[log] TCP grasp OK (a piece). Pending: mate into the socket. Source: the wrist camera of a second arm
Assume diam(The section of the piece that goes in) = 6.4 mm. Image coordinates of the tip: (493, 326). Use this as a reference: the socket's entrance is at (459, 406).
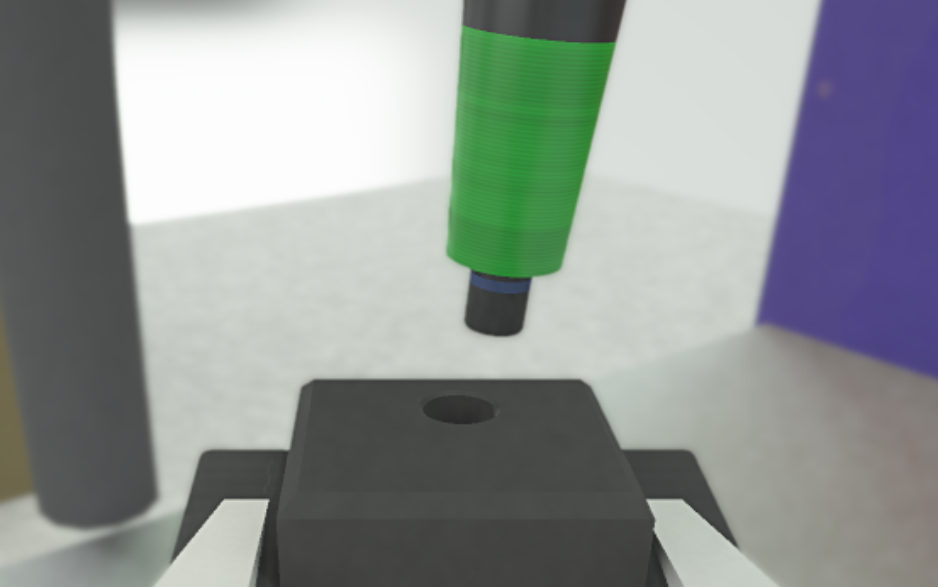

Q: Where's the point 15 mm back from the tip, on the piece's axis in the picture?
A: (515, 182)
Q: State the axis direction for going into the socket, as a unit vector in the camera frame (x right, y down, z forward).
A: [0.00, 0.88, 0.48]
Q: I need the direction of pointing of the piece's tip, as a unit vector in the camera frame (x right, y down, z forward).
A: [-0.09, 0.86, 0.50]
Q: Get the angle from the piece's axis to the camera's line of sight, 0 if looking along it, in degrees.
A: 69
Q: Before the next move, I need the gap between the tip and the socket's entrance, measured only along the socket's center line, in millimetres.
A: 4
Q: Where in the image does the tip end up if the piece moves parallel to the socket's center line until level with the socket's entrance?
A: (491, 360)
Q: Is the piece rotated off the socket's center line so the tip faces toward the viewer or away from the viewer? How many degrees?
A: 1 deg away
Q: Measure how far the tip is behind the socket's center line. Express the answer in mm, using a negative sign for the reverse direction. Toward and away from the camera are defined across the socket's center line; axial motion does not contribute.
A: 12
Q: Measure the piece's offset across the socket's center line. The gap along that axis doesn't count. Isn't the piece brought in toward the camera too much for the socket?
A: No
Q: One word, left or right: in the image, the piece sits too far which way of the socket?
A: right
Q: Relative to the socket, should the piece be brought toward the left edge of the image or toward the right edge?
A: It should be brought toward the left edge.
